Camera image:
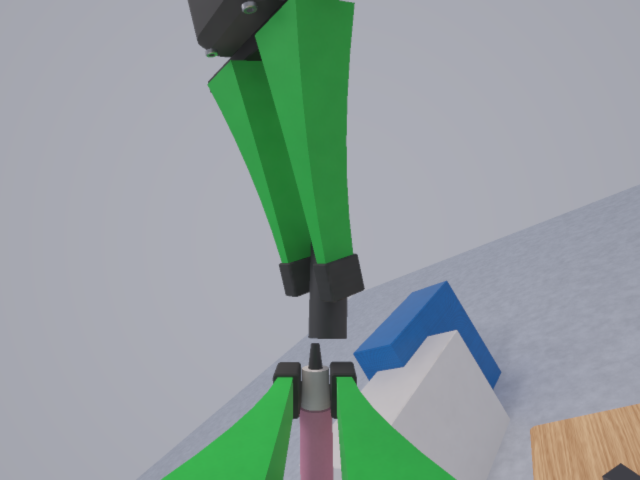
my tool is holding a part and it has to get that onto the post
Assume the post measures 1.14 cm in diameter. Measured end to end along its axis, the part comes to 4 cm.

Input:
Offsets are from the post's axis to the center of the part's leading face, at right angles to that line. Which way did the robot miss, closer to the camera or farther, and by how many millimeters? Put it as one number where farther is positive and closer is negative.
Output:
+3.2 mm
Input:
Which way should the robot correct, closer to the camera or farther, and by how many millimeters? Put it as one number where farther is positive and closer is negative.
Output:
-3.2 mm
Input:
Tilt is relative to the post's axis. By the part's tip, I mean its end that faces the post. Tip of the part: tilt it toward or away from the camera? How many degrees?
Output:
Away, 9°
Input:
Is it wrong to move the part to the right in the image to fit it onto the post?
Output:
Yes
